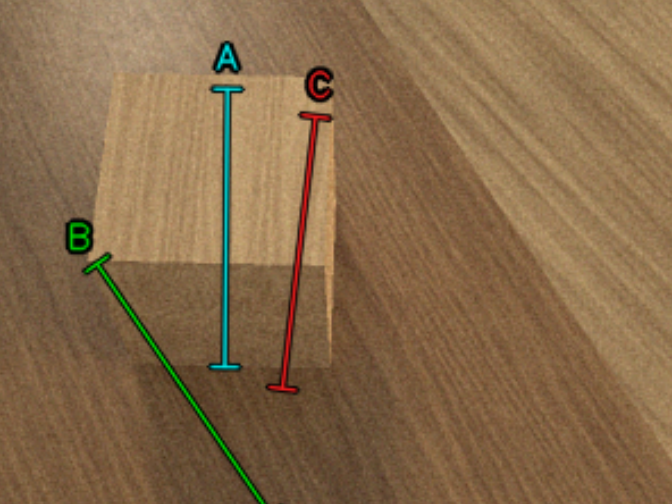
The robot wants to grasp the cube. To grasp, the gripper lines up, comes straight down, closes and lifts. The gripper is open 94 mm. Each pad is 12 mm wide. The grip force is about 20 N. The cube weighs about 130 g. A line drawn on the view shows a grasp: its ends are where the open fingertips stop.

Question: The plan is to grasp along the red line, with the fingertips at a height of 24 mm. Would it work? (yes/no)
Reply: yes
